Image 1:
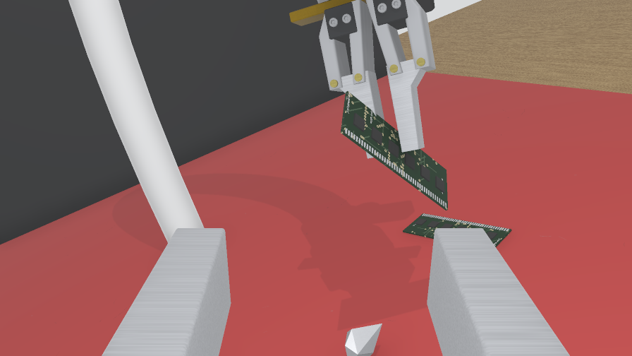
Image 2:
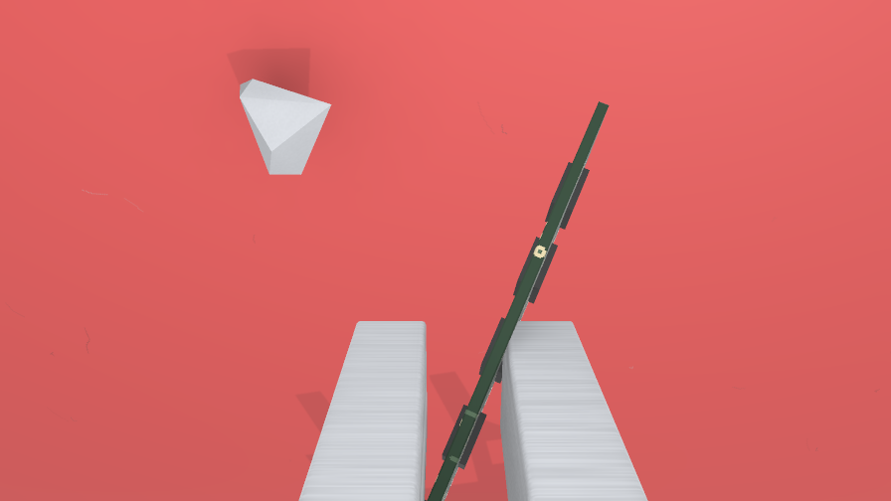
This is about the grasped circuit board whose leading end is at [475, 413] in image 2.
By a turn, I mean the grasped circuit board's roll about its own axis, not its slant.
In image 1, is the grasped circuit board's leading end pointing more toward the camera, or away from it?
toward

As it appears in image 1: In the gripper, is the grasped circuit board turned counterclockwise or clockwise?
counterclockwise
